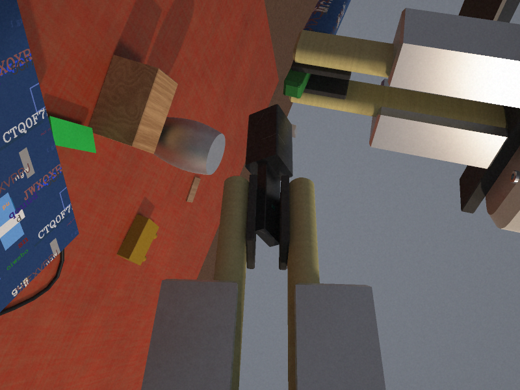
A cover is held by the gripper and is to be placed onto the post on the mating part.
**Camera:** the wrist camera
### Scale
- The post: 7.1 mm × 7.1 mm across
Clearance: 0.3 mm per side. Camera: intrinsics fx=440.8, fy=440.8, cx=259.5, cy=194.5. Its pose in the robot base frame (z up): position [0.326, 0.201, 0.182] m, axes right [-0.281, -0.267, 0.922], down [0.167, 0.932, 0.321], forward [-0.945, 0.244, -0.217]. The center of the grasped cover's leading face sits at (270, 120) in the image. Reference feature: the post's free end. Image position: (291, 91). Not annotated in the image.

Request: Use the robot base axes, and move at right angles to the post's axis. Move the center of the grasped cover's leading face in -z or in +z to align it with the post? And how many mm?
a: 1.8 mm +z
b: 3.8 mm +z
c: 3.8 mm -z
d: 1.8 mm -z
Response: a
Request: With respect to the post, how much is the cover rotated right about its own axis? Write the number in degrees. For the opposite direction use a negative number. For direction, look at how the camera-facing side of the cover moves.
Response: -30
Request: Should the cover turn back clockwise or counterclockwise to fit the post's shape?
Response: clockwise
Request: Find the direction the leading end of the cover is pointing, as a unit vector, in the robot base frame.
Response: [-0.73, -0.59, -0.35]
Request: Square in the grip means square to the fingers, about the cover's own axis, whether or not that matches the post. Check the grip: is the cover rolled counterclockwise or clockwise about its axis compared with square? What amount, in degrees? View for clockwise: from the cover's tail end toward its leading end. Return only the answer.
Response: Counterclockwise, 29°
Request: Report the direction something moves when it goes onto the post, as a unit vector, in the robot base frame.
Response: [-0.78, -0.62, -0.06]
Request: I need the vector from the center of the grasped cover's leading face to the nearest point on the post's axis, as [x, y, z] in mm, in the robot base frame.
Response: [-1.1, 1.2, 1.8]
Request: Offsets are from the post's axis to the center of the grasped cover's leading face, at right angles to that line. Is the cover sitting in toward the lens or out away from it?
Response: in
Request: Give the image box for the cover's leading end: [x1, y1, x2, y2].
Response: [247, 102, 292, 136]
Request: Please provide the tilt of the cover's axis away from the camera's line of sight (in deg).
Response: 42°
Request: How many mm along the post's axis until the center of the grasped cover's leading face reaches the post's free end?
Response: 20.5 mm
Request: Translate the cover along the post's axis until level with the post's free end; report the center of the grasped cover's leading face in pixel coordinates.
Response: (287, 86)
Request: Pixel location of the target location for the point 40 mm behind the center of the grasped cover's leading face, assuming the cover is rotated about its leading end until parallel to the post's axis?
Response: (228, 204)
